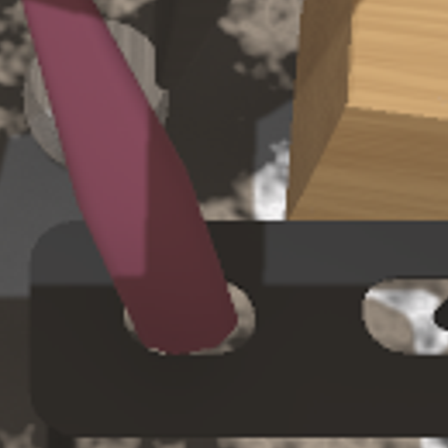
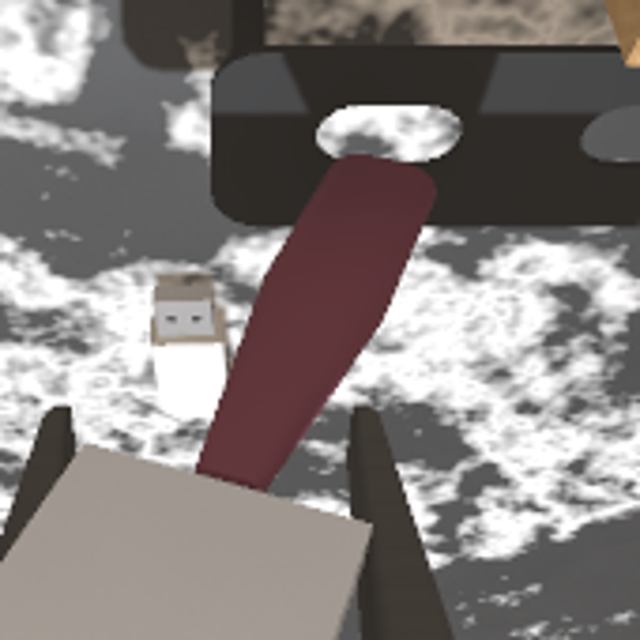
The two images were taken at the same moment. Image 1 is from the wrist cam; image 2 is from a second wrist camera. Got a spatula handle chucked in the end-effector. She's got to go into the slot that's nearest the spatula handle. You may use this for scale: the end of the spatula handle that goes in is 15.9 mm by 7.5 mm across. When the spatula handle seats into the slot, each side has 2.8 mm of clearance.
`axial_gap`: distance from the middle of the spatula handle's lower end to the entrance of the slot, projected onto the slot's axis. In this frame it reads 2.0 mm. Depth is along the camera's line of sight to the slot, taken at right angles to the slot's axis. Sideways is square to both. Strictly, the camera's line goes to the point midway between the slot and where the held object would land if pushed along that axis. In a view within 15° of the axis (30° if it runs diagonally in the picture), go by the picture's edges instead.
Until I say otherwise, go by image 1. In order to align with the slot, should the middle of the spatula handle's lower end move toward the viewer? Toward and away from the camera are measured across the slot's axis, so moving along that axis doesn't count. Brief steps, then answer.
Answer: Image 1: leading end at (193,340), slot at (190,314)
Image 2: leading end at (387,172), slot at (389,138)
Let g be the gap along the axis, d the offset away from image 1's camera, and s the offset to the right in image 1
s ≈ 2.1 mm
In image 1 it looks -3.7 mm out along the axis: 0.35 g + 0.94 d - 0.01 s = -3.7
In image 2 it looks 5.0 mm out along the axis: 0.72 g - 0.58 d + 0.38 s = 5.0
Solving: g = 2.1 mm, d = -4.7 mm
So: no

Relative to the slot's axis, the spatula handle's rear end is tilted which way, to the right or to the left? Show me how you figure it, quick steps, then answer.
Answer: Leading end at (193,340)
50 mm back along its center line: (102,116)
If it were straight, that would be at (247,213)
The difference has a component of 173.7 px to the left
At about 8.05 px/mm, that's 173.7 / 8.05 = 21.6 mm
Its rear end leans asin(21.6 / 50) = 26° that way, so its leading end points to the right
So: left

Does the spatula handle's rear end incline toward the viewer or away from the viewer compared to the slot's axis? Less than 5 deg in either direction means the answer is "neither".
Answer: away

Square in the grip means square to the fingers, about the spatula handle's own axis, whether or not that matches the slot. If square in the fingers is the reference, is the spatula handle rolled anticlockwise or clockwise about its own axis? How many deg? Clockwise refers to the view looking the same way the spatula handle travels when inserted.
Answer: clockwise, 3 deg

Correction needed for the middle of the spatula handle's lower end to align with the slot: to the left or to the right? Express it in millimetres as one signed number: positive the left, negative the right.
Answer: +2.1

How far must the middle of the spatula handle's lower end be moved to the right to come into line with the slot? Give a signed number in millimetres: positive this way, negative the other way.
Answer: -2.1
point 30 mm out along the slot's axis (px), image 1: (217,243)
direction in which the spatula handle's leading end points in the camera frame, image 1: [0.33, 0.63, 0.70]
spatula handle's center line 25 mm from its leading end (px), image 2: (345,254)
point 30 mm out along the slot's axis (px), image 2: (410,303)
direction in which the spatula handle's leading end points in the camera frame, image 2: [0.33, -0.40, 0.86]
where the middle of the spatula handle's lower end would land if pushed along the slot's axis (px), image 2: (386,162)
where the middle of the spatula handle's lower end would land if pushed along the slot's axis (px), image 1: (192,344)
